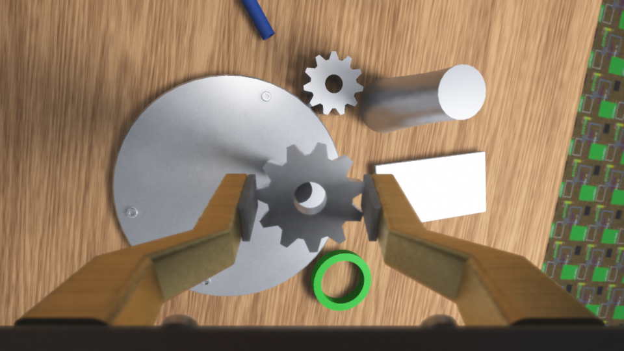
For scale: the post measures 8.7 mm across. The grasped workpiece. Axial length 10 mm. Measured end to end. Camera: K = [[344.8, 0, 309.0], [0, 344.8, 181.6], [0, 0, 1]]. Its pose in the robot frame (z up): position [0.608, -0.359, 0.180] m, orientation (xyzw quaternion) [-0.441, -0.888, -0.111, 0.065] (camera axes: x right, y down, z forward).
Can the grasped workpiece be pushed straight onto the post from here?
Not yet. Swing the grasped workpiece's tail end 12 degrees to the right, pivoting on its leading end. Move the grasped workpiece 1.1 mm to the left and 1.0 mm toward the bottom of the picture. Then slide it straight on.
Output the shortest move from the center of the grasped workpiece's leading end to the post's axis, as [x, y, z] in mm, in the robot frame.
[1.4, -0.2, 0.0]
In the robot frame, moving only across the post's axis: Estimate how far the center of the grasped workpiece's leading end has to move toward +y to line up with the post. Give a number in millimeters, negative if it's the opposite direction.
-0.2
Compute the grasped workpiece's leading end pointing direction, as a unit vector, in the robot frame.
[-0.12, 0.18, -0.98]
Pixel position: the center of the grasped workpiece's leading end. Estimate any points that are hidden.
(309, 193)
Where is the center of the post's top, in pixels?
(299, 190)
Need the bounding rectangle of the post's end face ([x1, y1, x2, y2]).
[287, 177, 312, 202]
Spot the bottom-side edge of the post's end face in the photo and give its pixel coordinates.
(299, 203)
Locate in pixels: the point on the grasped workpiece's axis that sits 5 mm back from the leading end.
(309, 195)
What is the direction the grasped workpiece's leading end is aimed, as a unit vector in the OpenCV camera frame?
[0.00, -0.13, 0.99]
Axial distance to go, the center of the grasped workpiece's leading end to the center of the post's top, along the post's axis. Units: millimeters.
Can't tell exactly from nearly end-on: about 2 to 15 mm. A side view would settle it.
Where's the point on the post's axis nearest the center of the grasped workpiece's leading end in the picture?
(306, 196)
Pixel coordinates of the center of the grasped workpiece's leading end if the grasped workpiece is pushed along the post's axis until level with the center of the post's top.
(302, 187)
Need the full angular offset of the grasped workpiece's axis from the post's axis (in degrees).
12 degrees
